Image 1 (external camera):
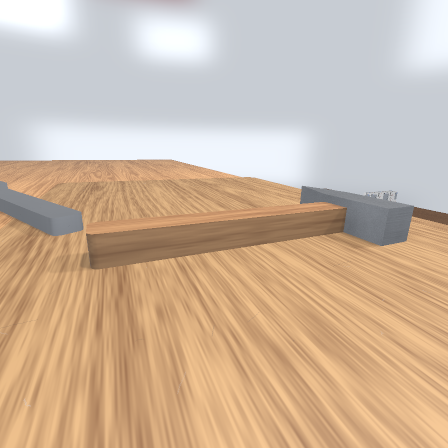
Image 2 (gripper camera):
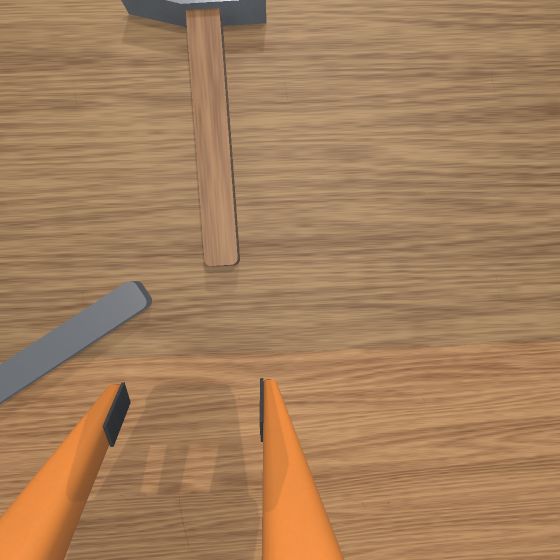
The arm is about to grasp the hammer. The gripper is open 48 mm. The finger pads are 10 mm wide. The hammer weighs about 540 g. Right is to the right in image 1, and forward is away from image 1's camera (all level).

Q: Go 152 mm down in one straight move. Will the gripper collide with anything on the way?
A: No
